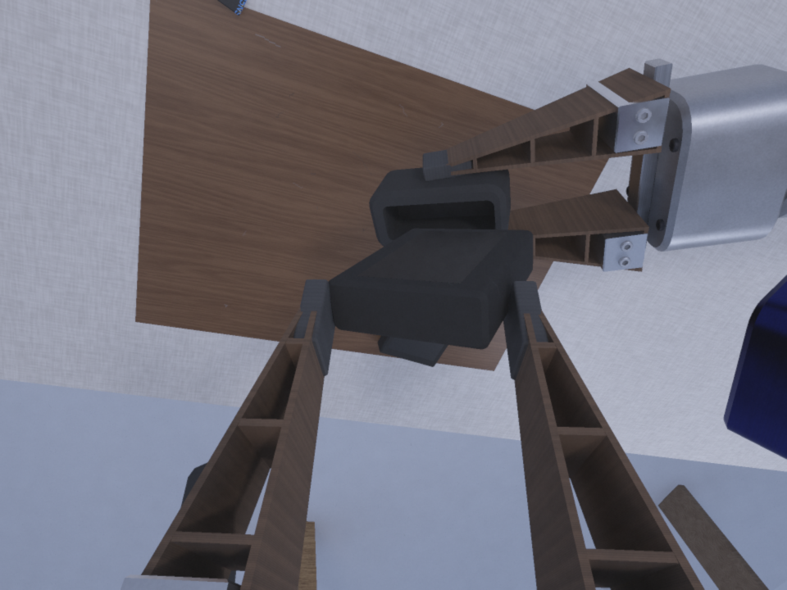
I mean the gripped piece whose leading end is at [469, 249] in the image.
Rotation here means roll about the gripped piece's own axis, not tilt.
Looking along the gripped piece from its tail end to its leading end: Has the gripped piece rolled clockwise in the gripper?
No
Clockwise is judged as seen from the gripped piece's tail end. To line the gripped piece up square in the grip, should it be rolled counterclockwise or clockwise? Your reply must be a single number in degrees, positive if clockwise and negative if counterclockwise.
+6
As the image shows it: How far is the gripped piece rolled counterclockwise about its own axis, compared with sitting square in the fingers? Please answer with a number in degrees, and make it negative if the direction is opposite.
+6
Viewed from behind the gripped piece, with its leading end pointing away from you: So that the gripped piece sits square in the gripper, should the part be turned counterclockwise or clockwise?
Clockwise
